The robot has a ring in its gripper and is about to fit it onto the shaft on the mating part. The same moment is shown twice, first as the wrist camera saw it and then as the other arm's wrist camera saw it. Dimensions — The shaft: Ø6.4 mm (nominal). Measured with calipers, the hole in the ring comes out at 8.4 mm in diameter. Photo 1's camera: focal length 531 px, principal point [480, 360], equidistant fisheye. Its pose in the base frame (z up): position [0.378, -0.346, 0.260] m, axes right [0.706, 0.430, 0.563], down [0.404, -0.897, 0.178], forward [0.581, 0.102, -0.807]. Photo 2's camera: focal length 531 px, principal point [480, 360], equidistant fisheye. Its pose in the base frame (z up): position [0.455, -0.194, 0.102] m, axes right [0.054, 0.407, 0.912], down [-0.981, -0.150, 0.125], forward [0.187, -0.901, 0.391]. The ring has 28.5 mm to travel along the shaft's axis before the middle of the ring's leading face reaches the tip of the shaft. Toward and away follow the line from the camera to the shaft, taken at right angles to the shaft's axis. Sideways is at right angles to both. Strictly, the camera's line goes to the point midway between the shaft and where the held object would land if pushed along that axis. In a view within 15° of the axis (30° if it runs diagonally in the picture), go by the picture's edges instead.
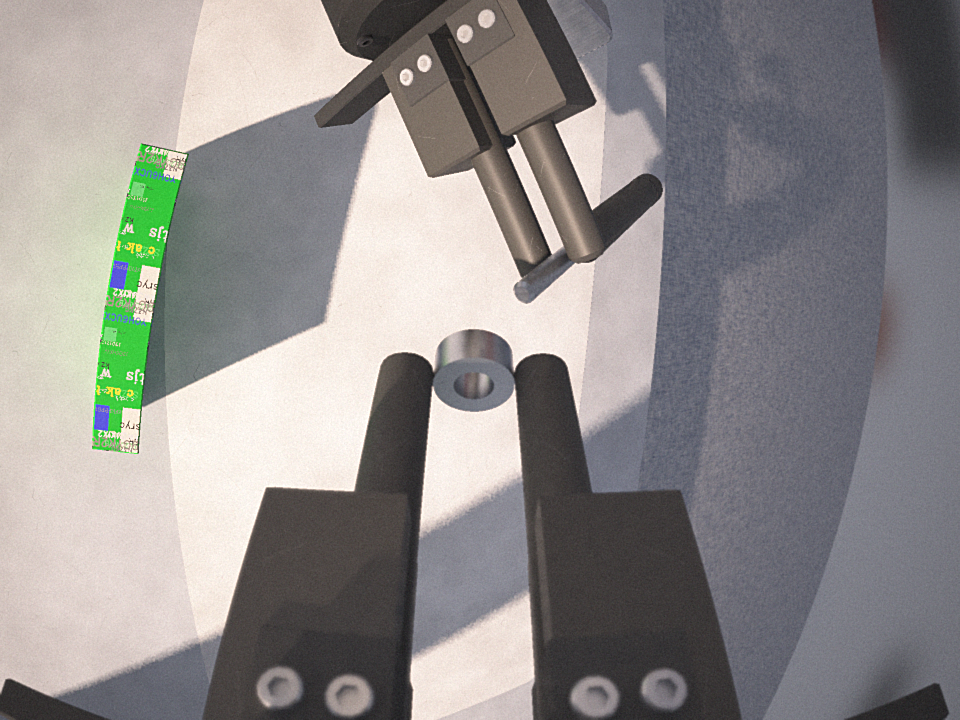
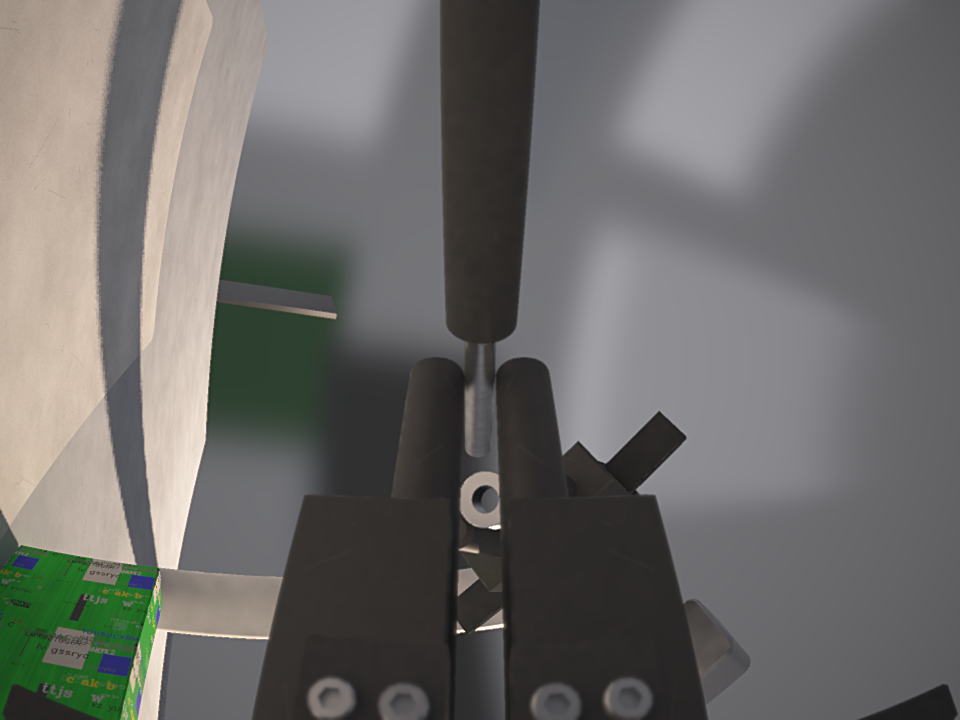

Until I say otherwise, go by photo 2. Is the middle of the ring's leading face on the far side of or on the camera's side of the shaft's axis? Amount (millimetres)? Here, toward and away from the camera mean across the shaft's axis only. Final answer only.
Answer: Far side, 3 mm
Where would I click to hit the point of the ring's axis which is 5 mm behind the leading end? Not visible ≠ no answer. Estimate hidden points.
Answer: [490, 500]
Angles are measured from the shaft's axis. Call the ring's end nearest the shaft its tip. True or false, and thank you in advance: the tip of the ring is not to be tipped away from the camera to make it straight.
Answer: False
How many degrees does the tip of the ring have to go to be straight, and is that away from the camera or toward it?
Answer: 28°, away from the camera
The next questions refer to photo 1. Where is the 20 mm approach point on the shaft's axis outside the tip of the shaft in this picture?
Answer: [480, 329]
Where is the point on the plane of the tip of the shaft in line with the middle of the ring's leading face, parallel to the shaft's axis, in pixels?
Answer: [534, 301]
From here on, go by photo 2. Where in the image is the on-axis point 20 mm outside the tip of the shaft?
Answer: [476, 492]
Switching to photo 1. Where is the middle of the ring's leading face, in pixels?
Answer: [474, 356]
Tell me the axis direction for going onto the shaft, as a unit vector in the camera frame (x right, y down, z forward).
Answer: [0.53, -0.49, 0.69]
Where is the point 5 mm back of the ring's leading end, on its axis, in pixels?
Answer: [473, 373]
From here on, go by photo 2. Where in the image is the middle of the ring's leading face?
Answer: [485, 499]
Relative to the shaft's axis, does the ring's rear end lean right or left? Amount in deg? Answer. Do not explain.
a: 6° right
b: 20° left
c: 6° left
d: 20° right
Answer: d
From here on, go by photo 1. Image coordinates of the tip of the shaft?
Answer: [521, 294]
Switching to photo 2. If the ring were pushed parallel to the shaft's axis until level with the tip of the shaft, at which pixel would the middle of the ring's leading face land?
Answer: [488, 439]
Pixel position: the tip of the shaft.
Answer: [477, 449]
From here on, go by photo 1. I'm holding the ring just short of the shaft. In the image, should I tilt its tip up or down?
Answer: Down
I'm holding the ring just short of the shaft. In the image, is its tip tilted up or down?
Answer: Up
